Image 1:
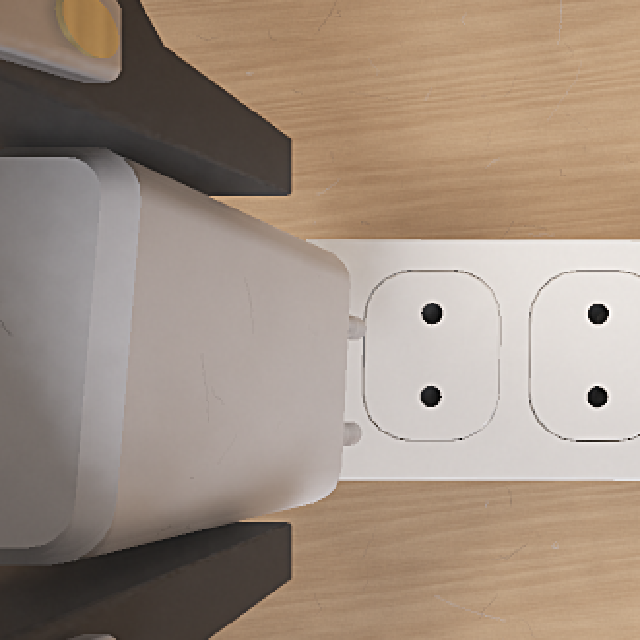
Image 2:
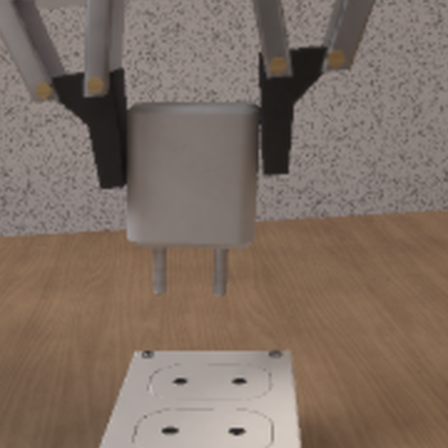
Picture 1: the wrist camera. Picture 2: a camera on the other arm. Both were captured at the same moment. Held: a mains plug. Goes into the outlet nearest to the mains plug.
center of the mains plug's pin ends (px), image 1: (353, 381)
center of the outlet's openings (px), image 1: (431, 354)
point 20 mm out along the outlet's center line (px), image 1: (390, 350)
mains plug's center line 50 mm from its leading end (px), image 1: (98, 355)
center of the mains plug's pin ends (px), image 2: (189, 293)
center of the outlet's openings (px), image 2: (209, 381)
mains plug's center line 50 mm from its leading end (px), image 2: (193, 131)
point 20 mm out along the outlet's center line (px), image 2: (208, 322)
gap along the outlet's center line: 29.0 mm
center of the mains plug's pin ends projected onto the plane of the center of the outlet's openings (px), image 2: (192, 378)
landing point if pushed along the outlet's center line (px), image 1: (420, 380)
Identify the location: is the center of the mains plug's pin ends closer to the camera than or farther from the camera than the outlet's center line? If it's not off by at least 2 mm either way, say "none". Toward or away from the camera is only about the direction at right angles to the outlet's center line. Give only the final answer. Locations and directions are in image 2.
farther
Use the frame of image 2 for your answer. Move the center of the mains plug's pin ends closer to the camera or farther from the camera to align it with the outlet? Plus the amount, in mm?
closer, 2.9 mm
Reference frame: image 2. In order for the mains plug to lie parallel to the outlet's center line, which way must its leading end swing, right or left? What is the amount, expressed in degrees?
right, 3.1°
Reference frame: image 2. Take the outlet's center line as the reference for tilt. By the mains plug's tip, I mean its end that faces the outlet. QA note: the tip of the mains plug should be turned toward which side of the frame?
Right
